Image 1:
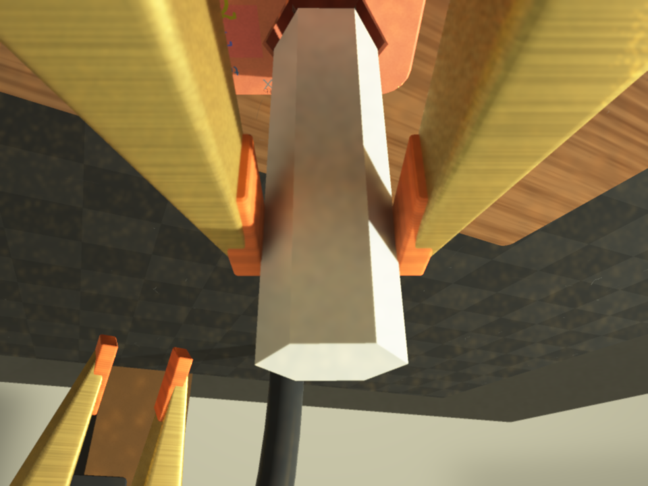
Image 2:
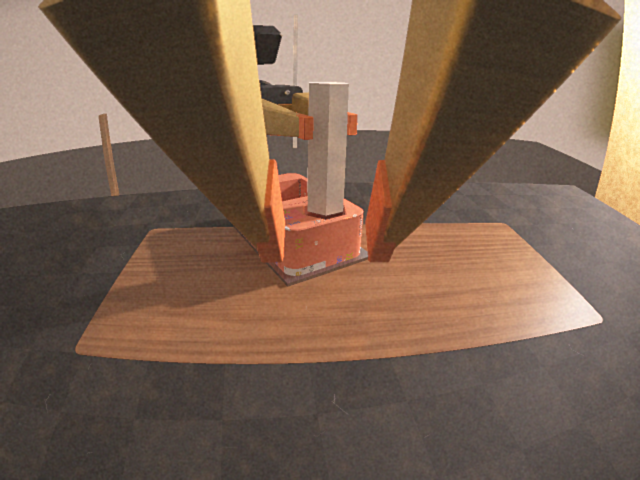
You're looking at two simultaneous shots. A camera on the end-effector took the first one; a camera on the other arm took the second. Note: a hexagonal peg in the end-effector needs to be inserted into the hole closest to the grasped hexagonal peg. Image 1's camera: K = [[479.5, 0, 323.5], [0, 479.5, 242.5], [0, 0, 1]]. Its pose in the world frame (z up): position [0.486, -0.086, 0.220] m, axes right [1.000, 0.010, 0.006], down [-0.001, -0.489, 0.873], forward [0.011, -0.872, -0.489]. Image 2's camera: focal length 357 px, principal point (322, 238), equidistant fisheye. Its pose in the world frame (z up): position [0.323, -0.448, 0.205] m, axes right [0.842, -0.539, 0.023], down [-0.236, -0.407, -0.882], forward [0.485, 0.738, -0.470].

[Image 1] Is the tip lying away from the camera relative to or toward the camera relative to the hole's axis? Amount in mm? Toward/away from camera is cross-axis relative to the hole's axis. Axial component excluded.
0 mm
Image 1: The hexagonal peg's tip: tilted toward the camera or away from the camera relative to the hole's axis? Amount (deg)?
0°
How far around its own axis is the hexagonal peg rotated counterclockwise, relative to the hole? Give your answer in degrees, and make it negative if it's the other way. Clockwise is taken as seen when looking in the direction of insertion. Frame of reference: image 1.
0
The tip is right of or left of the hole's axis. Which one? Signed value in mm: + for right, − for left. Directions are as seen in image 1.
0
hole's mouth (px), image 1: (325, 44)
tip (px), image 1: (325, 49)
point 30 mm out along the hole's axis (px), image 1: (326, 106)
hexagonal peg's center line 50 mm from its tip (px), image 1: (327, 161)
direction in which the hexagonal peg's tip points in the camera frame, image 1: [-0.01, -0.87, 0.49]
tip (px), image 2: (324, 207)
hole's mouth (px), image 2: (324, 209)
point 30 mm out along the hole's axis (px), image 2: (325, 178)
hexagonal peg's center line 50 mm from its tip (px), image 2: (326, 153)
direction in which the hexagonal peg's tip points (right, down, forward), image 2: [-0.02, 0.89, 0.46]
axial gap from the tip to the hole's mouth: 2 mm
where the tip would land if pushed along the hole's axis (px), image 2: (324, 209)
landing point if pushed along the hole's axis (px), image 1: (325, 45)
